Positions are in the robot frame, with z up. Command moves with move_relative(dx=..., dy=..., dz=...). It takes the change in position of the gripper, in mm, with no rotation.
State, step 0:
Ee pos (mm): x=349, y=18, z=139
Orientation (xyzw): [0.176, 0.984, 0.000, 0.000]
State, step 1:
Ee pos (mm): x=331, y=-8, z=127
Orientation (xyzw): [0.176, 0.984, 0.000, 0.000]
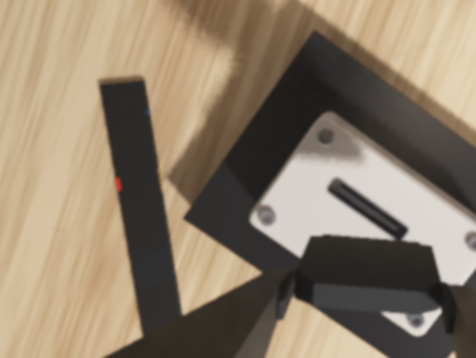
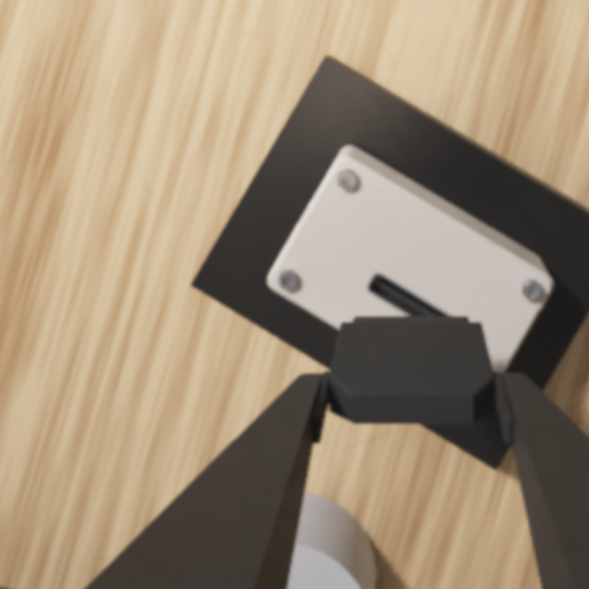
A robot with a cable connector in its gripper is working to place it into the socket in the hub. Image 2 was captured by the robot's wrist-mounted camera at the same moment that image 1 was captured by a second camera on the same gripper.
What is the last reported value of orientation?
[0.176, 0.984, 0.000, 0.000]

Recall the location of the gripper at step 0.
x=349, y=18, z=139

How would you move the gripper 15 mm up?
move_relative(dx=0, dy=0, dz=15)
